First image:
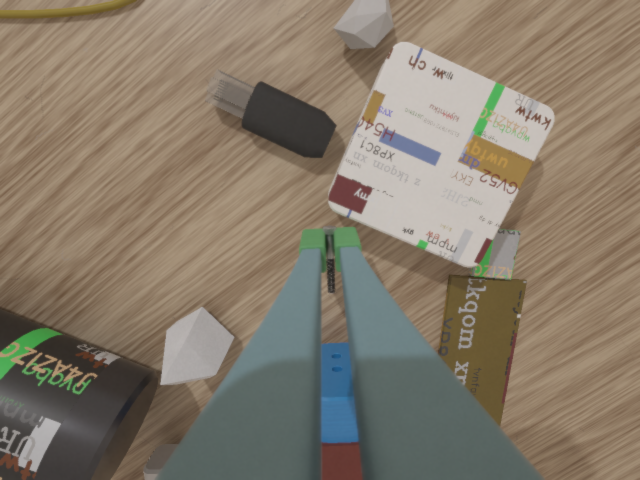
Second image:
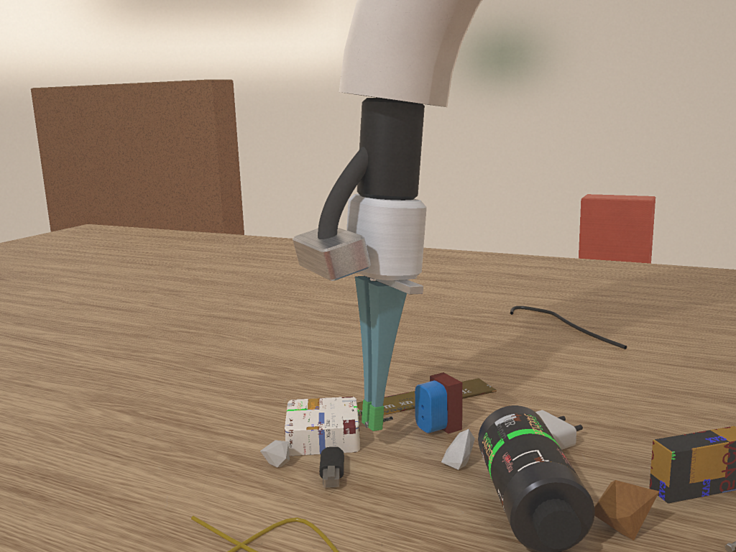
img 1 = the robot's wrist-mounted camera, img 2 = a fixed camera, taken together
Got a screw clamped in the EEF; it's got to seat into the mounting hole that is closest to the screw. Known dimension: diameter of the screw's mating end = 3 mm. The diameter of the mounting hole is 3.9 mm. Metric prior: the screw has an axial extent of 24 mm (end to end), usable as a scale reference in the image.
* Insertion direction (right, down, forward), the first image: [0.05, 0.98, 0.20]
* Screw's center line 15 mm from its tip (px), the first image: x=330, y=251
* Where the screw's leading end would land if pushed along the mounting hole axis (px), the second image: x=423, y=409
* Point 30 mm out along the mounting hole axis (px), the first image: x=333, y=291
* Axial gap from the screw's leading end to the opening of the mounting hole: 29.2 mm
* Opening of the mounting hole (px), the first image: x=337, y=368
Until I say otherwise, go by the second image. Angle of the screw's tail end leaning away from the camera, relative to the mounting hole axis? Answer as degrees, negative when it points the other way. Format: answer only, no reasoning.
1
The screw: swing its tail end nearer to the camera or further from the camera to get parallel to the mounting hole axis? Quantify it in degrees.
1° nearer
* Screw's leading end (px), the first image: x=331, y=292
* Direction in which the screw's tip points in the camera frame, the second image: [0.88, -0.14, 0.45]
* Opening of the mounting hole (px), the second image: x=422, y=407
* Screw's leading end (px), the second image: x=392, y=417
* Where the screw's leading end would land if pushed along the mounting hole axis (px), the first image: x=335, y=366
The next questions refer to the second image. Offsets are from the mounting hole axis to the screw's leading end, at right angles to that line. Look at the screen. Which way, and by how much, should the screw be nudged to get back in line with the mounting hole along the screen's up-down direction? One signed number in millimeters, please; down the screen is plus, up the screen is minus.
-1.5 mm
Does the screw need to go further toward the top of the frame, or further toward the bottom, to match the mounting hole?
Further toward the top
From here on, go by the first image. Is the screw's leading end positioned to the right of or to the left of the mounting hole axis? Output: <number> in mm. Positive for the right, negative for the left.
-0.6
